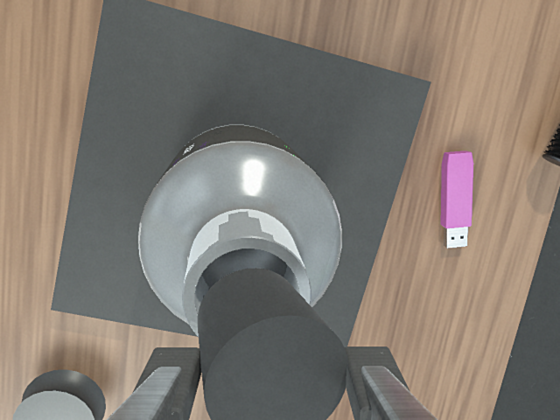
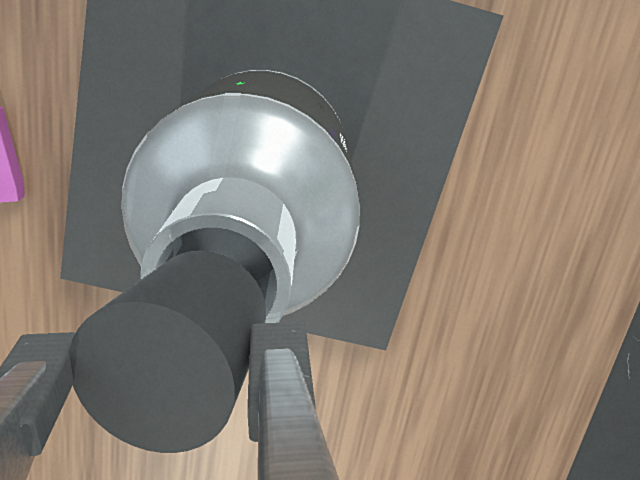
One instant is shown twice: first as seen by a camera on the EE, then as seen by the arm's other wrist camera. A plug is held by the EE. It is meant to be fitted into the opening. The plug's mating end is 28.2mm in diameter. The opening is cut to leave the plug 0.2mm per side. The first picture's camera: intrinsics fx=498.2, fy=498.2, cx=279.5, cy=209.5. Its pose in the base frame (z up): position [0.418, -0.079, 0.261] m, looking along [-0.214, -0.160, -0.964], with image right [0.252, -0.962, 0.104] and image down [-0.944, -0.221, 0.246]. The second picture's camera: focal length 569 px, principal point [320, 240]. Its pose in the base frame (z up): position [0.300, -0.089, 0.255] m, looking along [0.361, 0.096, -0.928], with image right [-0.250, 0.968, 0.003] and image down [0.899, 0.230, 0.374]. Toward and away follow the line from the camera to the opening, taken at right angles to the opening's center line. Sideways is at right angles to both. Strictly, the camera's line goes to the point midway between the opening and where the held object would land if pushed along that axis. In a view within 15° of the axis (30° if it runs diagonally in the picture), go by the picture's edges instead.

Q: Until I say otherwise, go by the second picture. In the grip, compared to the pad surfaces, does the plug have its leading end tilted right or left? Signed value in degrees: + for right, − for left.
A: 15
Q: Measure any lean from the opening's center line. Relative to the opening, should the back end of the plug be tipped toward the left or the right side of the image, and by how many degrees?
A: Toward the right side, 10 degrees
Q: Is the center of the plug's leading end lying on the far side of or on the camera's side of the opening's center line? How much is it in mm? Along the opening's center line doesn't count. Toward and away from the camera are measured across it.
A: 0 mm
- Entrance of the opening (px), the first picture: [247, 298]
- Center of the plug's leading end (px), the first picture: [249, 316]
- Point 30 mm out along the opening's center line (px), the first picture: [253, 356]
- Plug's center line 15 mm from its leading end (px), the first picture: [263, 347]
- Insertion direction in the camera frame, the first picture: [-0.10, -0.25, 0.96]
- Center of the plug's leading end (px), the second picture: [207, 307]
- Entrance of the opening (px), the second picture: [215, 284]
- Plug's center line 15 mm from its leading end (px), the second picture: [180, 341]
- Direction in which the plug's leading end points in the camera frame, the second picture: [0.16, -0.33, 0.93]
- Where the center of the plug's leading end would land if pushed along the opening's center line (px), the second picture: [215, 284]
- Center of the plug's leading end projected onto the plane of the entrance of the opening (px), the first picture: [247, 298]
